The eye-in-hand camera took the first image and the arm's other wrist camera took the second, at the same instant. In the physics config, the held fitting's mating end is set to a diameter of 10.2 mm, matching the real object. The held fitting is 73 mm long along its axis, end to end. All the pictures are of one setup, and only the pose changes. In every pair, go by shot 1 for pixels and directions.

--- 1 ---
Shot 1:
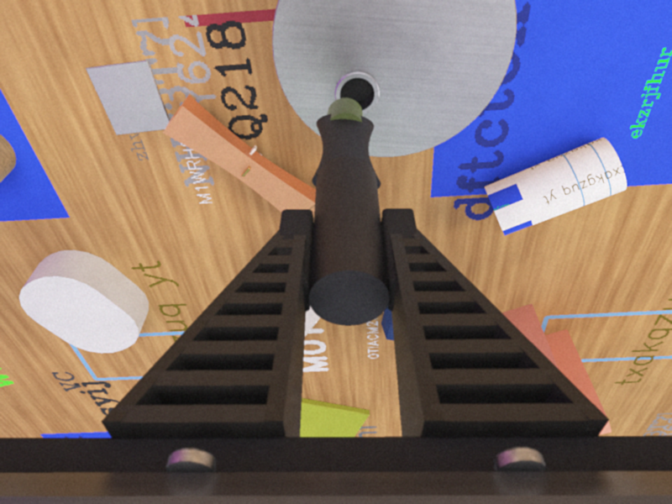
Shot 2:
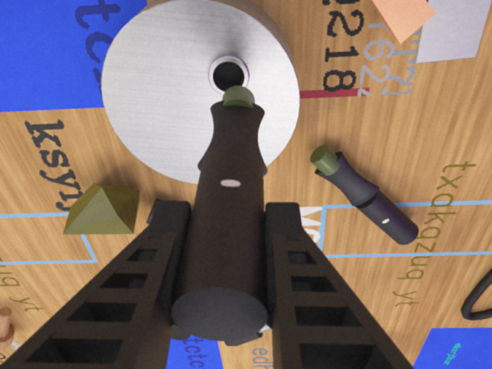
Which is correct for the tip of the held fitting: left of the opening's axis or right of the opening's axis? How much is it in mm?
left, 3.9 mm
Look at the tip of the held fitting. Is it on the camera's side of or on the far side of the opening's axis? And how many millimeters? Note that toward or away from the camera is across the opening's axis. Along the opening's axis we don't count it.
camera's side, 1.4 mm
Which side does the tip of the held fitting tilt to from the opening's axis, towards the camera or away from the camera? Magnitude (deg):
0°
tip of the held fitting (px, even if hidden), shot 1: (344, 114)
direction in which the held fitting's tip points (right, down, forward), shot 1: [0.00, -0.66, 0.75]

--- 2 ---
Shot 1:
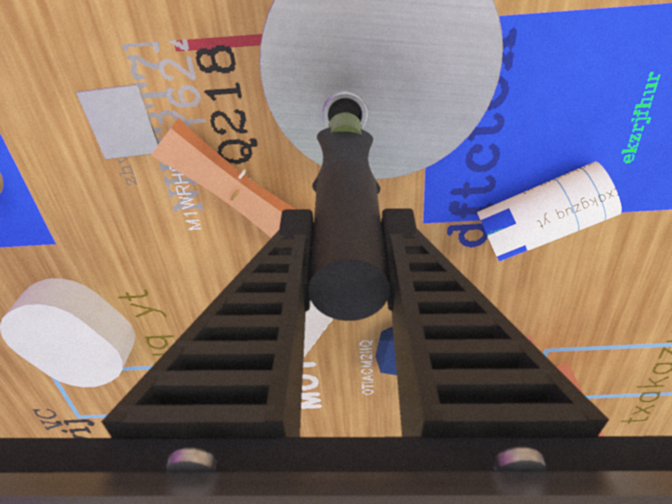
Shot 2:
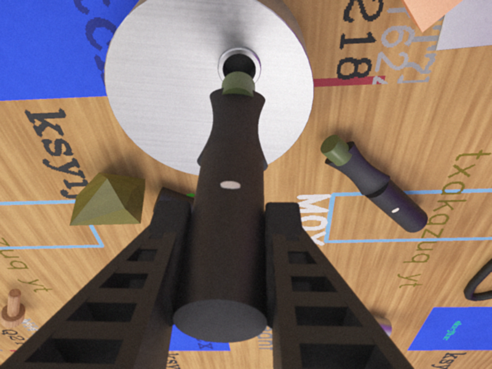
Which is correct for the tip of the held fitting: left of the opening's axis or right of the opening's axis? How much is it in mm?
left, 0.2 mm
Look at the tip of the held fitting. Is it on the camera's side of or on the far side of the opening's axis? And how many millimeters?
0.0 mm
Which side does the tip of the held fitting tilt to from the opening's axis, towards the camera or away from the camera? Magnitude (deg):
0°
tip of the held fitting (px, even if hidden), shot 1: (344, 128)
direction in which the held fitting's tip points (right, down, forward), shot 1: [0.00, -0.59, 0.81]

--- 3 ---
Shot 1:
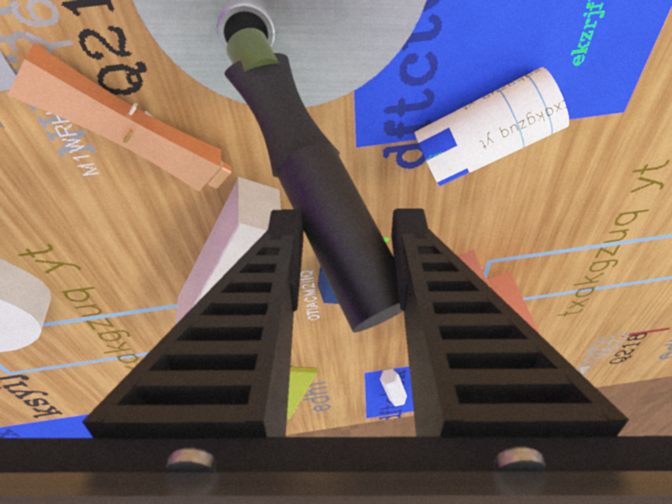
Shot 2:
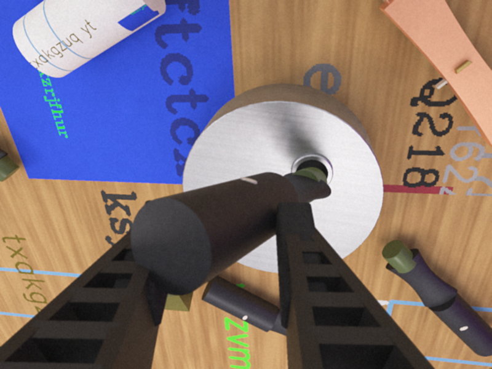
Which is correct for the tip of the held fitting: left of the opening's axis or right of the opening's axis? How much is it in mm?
left, 0.1 mm
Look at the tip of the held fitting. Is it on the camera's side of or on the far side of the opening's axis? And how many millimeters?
0.0 mm
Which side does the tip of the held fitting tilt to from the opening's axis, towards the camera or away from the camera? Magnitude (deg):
towards, 18°
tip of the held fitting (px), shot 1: (246, 44)
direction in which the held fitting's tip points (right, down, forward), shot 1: [-0.43, -0.85, 0.30]

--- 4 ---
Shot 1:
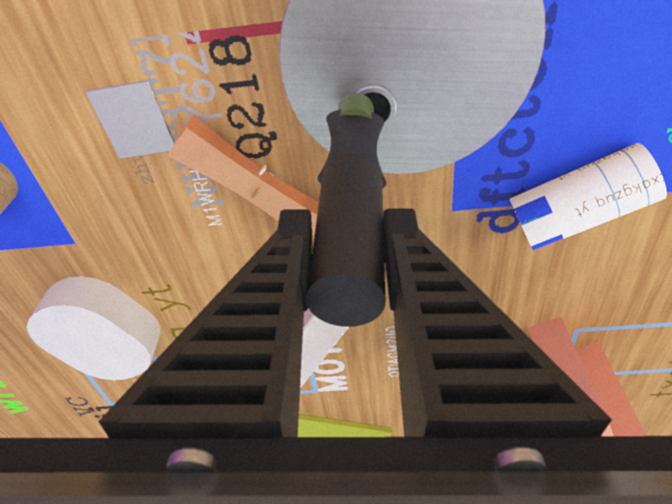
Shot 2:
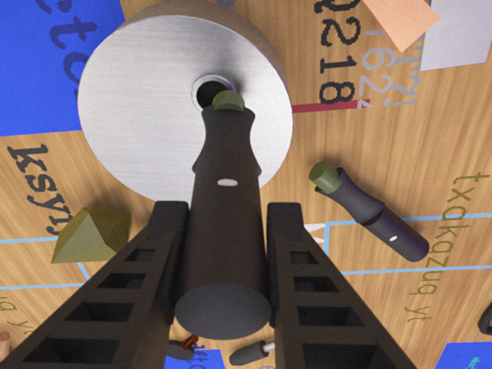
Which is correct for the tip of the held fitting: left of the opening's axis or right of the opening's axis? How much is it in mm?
left, 4.7 mm
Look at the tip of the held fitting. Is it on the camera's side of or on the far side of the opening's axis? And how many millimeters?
camera's side, 2.0 mm
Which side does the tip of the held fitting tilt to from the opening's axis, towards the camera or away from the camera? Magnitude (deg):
towards, 1°
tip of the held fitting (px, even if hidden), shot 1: (355, 109)
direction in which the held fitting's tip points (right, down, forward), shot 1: [0.05, -0.68, 0.73]
